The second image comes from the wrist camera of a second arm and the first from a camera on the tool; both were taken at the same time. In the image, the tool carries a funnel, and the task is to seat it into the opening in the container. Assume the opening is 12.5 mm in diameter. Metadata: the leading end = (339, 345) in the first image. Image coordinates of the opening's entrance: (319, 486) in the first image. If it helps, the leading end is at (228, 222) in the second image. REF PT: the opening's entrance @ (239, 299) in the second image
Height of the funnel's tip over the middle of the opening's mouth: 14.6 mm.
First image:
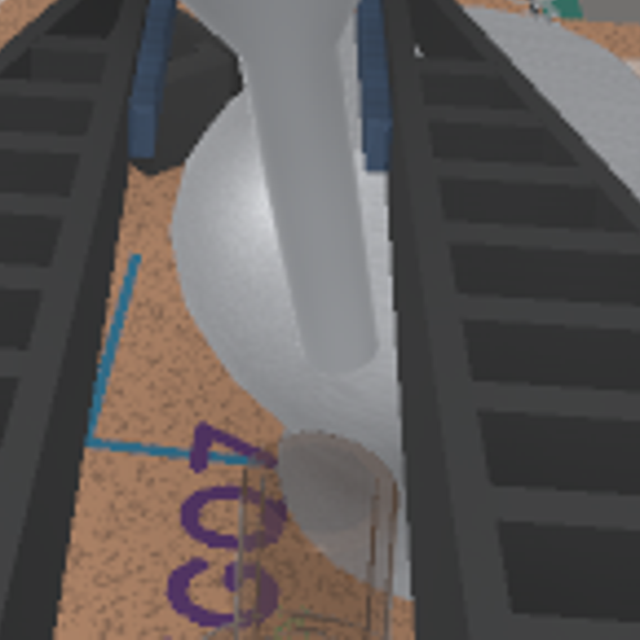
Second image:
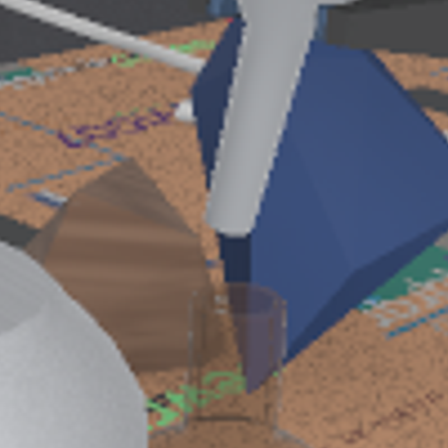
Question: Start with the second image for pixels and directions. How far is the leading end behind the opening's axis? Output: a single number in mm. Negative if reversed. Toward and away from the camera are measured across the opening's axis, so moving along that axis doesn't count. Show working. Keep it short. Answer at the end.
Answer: The second image: leading end at (228, 222), opening at (239, 299)
The first image: leading end at (339, 345), opening at (319, 486)
Let g be the gap along the axis, d the offset away from the second image's camera, and s the offset to the right in the second image
s ≈ -2.8 mm
In the second image it looks 12.9 mm out along the axis: 0.92 g + 0.39 d = 12.9
In the first image it looks 13.0 mm out along the axis: 0.76 g - 0.5 d - 0.42 s = 13.0
Solving: g = 14.6 mm, d = -1.4 mm
So: -1.4
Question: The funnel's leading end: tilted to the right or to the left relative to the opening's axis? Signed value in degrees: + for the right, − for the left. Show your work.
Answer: Leading end at (228, 222)
30 mm back along its center line: (270, 61)
If it were straight, that would be at (239, 50)
The difference has a component of 31.6 px to the right
At about 6.17 px/mm, that's 31.6 / 6.17 = 5.1 mm
Its rear end leans asin(5.1 / 30) = 10° that way, so its leading end points to the left
So: -10
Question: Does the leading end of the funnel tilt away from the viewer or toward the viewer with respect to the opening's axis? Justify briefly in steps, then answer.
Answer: If it were straight, the funnel would be seen about 70° from end-on
It's seen about 64° from end-on
Its rear end leans 70 - 64 = 6° toward the viewer, so its leading end points away from the viewer
So: Away
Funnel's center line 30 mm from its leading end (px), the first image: (296, 89)
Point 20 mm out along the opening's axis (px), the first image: (329, 317)
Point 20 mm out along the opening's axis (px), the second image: (246, 191)
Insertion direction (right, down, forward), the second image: [-0.05, 0.92, 0.39]
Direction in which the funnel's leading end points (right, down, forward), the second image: [-0.22, 0.85, 0.48]
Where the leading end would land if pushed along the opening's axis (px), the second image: (222, 302)
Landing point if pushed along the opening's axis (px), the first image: (332, 467)
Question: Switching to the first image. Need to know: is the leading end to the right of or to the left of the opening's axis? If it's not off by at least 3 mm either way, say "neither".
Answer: neither
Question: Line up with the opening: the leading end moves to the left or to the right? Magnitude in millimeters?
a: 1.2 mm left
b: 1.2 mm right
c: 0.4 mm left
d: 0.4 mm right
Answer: a
